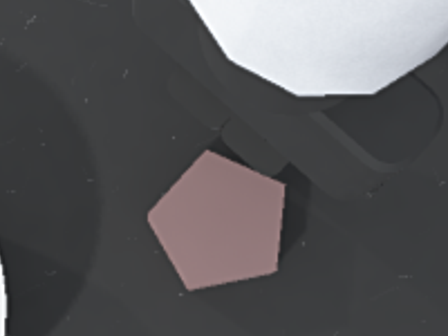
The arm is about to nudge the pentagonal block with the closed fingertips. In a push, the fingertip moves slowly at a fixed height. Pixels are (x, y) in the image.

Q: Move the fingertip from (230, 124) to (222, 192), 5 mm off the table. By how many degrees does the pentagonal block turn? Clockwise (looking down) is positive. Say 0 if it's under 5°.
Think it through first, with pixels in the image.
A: In the image, it goes mostly down.
The center of mass is at (219, 224).
The push's line passes through the center of mass.
Pushing down, through the center of mass, slides it with almost no turn.
Answer: 0
